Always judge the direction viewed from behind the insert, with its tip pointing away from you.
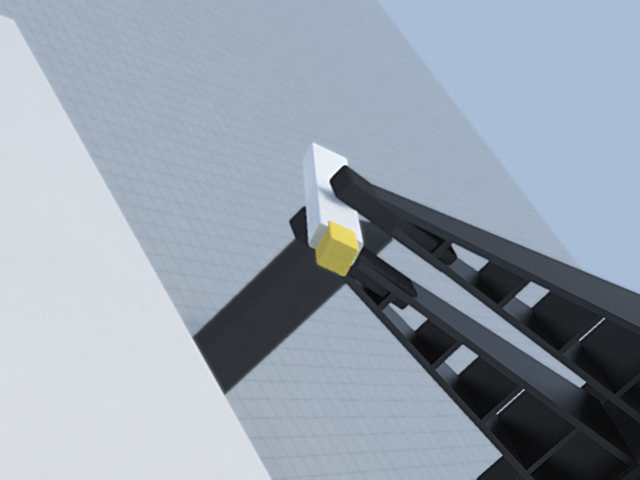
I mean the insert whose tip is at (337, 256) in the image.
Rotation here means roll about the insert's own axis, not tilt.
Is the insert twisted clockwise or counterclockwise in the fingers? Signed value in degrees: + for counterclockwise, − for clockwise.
-16
